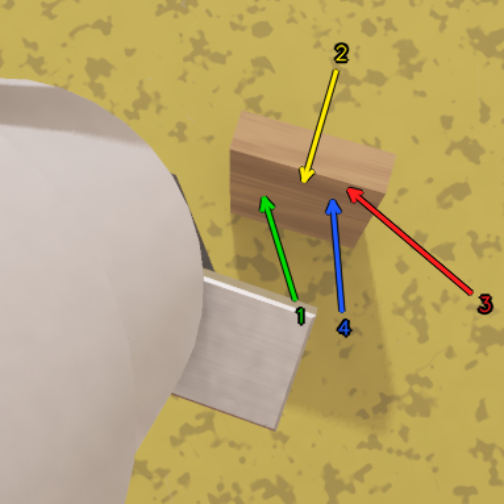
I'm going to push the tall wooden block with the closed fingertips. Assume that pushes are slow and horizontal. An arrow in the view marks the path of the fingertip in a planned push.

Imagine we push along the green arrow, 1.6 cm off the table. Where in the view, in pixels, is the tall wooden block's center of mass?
(303, 187)

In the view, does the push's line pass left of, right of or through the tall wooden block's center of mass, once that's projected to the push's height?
Left of it

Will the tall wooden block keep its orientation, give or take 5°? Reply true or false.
false
